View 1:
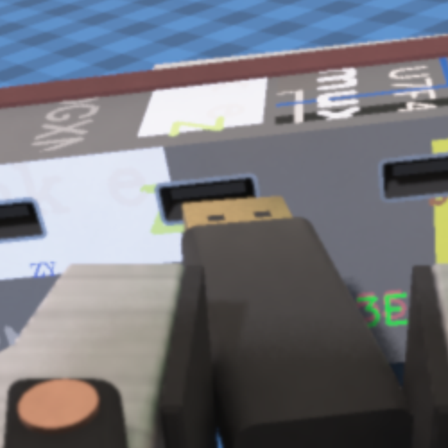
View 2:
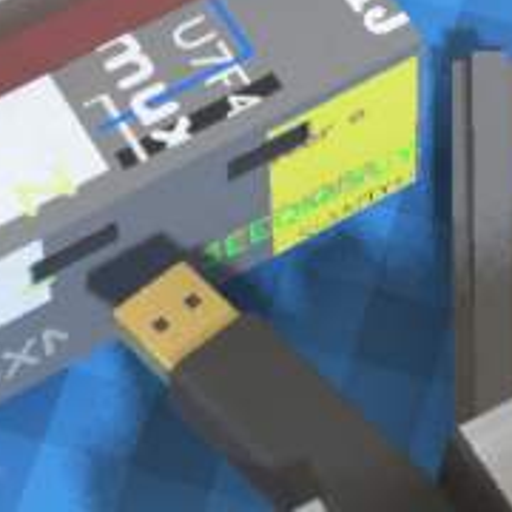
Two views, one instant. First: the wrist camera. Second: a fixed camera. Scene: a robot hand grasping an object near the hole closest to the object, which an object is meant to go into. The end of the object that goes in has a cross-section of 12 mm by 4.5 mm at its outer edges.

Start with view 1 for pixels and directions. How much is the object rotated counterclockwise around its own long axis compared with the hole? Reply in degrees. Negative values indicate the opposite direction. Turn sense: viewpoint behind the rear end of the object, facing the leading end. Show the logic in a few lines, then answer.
Across its leading end, its midline runs from (183, 221) to (283, 213)
Matched to the hole, that would run from (183, 226) to (282, 207)
So it's rolled about 6° clockwise
Final answer: -6
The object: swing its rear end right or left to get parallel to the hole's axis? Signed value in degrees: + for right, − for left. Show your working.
Leading end at (233, 217)
30 mm back along its center line: (276, 331)
If it were straight, that would be at (213, 358)
The difference has a component of 57.0 px right
At about 10.56 px/mm, that's 57.0 / 10.56 = 5.4 mm
Its rear end leans asin(5.4 / 30) = 10° that way, so its leading end points left
Final answer: -10
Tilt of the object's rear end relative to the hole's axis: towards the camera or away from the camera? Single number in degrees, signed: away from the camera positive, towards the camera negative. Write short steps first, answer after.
Leading end at (233, 217)
30 mm back along its center line: (276, 331)
If it were straight, that would be at (213, 358)
The difference has a component of 32.9 px towards the camera
At about 8.87 px/mm, that's 32.9 / 8.87 = 3.7 mm
Its rear end leans asin(3.7 / 30) = 7° that way, so its leading end points away from the camera
Final answer: -7
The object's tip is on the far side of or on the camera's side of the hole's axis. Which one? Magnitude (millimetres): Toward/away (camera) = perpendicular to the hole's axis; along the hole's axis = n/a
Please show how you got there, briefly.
View 1: leading end at (233, 217), hole at (208, 199)
View 2: leading end at (147, 295), hole at (75, 252)
Let g be the gap along the axis, d the offset away from view 1's camera, and s the offset to the right in view 1
s ≈ 3.4 mm
In view 1 it looks 1.3 mm out along the axis: 0.43 g + 0.9 d - 0.03 s = 1.3
In view 2 it looks 9.3 mm out along the axis: 0.89 g + 0.4 d + 0.22 s = 9.3
Solving: g = 11.3 mm, d = -3.9 mm
Final answer: 3.9 mm to the camera's side
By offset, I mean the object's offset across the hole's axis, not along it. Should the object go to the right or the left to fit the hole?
It should go to the left.
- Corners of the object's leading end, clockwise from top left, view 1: (181, 202), (282, 194), (283, 231), (184, 239)
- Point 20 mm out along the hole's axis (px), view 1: (194, 275)
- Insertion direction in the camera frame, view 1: [0.00, -0.64, 0.77]
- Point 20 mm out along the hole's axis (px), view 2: (151, 374)
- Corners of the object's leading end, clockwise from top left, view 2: (110, 310), (182, 258), (182, 279), (111, 331)
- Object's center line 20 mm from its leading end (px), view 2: (253, 397)
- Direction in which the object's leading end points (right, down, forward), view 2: [-0.64, -0.51, 0.57]
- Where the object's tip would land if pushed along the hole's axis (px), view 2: (104, 226)
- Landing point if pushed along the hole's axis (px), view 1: (239, 177)
